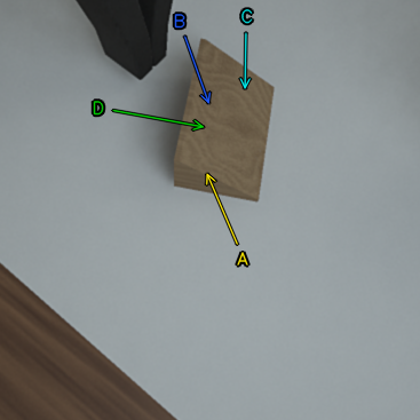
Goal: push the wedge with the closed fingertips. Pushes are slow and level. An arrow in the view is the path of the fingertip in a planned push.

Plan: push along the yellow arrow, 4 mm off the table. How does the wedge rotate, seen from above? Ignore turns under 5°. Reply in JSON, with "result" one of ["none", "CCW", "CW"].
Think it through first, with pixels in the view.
The push goes from (237, 244) to (207, 174).
In the view, it goes mostly up.
The center of mass is at (217, 123). Projected to the push's height, it's at (215, 130).
The push's line passes left of the center of mass.
Pushing up, left of the center of mass, turns it clockwise.
Answer: {"result": "CW"}
